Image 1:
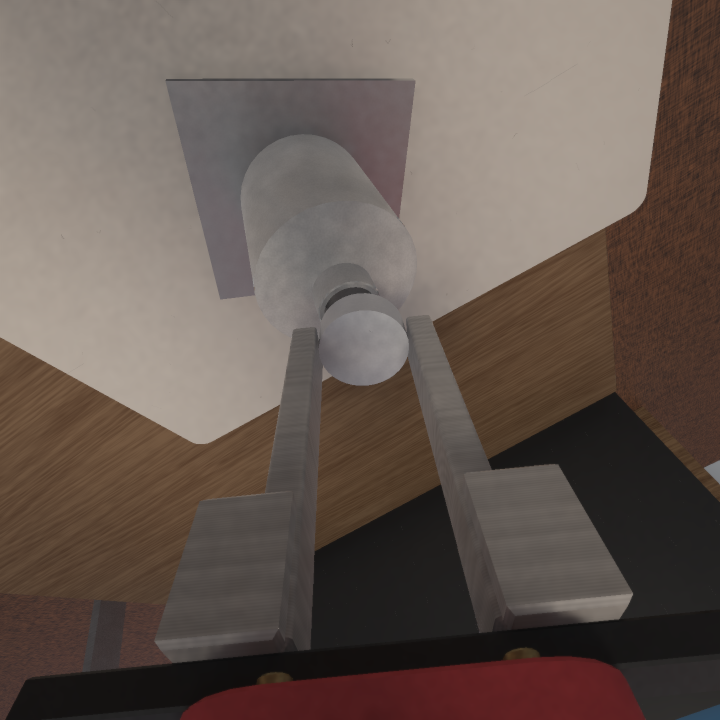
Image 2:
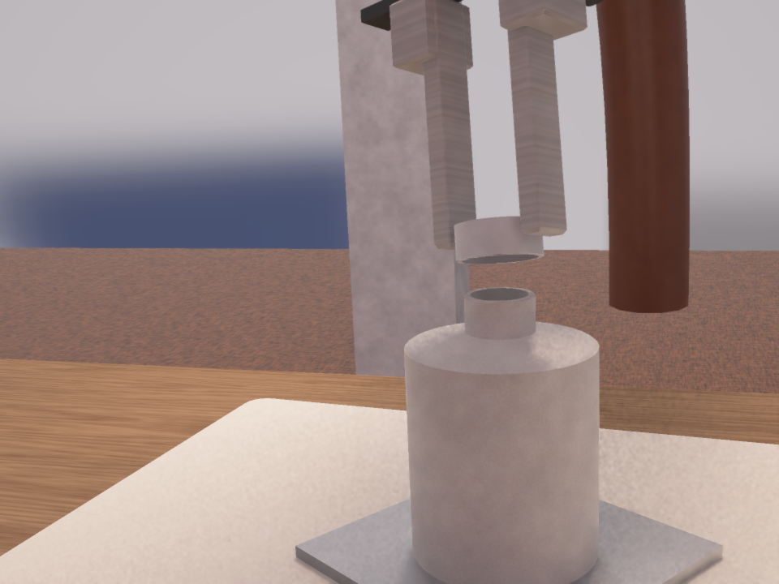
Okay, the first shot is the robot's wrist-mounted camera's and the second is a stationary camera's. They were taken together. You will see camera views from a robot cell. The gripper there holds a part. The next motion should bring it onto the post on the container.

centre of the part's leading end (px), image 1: (362, 331)
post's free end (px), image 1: (350, 309)
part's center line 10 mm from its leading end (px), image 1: (363, 345)
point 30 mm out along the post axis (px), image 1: (372, 361)
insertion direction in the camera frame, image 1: [-0.27, -0.68, 0.68]
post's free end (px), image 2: (499, 294)
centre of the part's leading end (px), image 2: (500, 259)
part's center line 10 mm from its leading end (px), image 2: (498, 232)
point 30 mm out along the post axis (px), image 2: (497, 213)
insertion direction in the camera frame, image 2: [0.05, 0.98, 0.21]
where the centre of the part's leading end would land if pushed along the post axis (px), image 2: (500, 294)
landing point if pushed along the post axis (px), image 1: (353, 310)
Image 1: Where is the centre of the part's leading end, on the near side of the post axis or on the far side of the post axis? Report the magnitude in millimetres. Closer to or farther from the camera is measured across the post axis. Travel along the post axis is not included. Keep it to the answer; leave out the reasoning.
far side, 0.6 mm
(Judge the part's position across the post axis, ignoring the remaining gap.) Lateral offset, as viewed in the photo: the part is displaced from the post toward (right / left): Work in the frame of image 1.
Right
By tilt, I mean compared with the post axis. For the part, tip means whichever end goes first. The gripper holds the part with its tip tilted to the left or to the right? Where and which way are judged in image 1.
The tip is tilted to the right.
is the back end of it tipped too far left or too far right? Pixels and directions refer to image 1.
left
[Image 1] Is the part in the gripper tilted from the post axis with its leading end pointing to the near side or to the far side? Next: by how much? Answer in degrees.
far side, 14 deg
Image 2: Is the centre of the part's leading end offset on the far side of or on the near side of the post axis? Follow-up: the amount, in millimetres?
near side, 0.9 mm
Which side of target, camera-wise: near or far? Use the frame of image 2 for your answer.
Near.
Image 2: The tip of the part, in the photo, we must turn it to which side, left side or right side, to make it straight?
left
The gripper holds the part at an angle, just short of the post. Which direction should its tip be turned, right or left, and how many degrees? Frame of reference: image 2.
Left, 3 degrees
